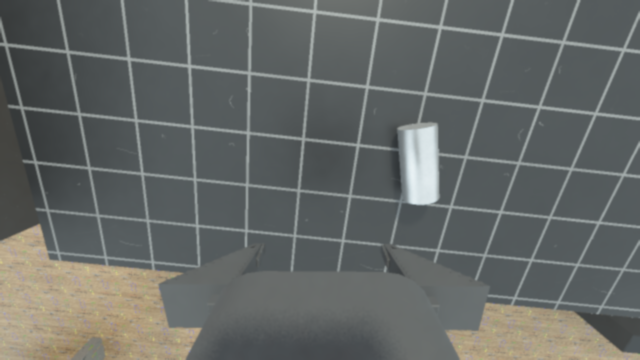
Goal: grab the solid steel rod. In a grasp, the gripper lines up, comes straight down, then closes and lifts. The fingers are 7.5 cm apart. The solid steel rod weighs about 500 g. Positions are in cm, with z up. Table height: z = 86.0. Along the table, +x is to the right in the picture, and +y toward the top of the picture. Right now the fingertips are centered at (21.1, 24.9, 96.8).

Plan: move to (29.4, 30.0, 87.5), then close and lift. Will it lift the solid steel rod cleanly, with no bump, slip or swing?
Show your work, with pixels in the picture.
Open fingertips: (370, 145) and (450, 145)
Their height above the table: 1.5 cm
Way in: clear.
The fingers overlap it by 1.9 cm from their tips.
Width at the pads: 3.5 cm
Once gripped, the pads press on it about 15° from head-on.
Weight: about 500 g
Center of mass: (418, 163), 1.7 cm horizontally from the middle of where it's gripped
The pads can hold that.
Answer: Yes
